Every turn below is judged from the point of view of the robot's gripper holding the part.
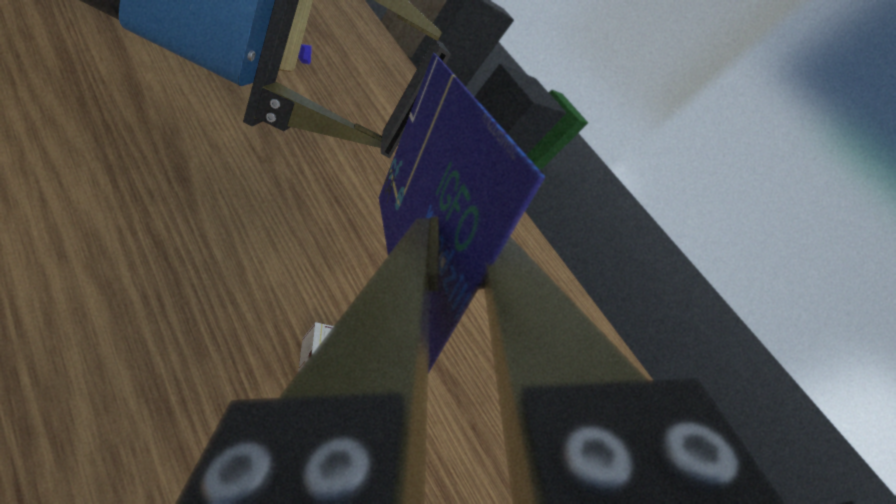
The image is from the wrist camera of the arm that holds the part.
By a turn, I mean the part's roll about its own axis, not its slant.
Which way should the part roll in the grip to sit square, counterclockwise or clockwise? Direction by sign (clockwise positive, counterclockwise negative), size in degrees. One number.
-27
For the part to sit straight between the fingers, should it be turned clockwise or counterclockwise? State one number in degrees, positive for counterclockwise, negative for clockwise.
27
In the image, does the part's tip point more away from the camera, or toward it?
away
